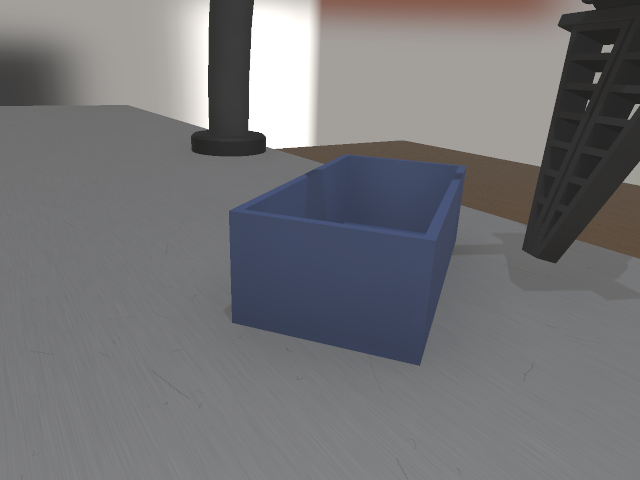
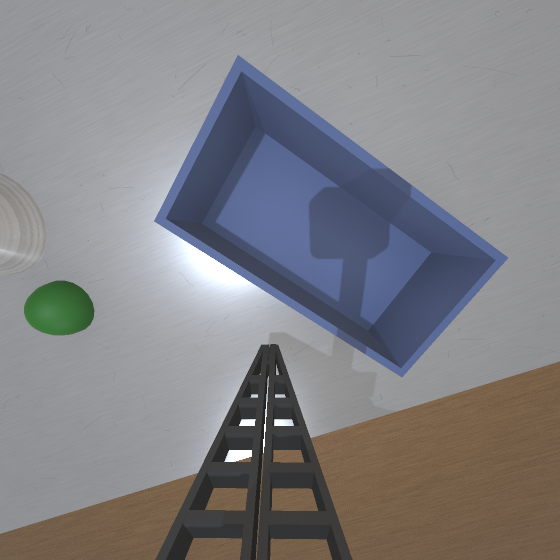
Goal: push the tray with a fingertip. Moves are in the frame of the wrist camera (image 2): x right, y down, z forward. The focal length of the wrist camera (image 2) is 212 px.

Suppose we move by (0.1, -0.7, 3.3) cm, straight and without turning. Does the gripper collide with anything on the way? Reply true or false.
true

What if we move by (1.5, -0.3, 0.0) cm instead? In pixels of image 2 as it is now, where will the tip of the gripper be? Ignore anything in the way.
(292, 345)
